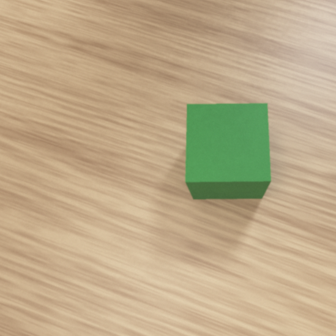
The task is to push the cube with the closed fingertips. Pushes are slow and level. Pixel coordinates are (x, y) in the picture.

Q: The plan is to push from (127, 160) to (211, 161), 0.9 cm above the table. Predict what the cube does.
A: It slides along with almost no turn.
